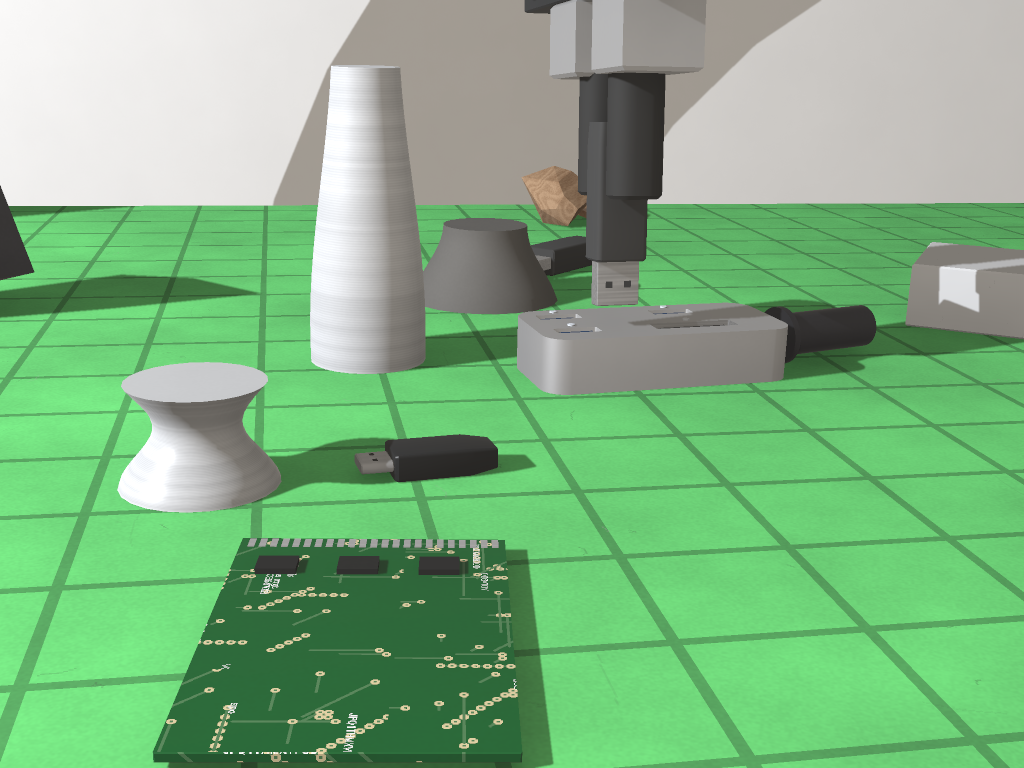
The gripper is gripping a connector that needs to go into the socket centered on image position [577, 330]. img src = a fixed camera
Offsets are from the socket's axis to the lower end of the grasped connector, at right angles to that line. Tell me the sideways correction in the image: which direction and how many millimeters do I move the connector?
Left, 9.7 mm
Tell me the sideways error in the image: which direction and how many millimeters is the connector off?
Right, 9.7 mm
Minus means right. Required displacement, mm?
9.7 mm
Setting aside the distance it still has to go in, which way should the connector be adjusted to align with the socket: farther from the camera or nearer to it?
Nearer
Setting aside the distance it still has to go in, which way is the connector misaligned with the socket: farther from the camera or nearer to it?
Farther
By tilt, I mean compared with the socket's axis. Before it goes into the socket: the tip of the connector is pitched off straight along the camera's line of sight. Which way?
Toward the lens
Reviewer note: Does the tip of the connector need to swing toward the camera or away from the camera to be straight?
The tip needs to swing 4.9° away from the camera.
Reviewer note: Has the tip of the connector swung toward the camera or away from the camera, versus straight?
The tip has swung 4.9° toward the camera.
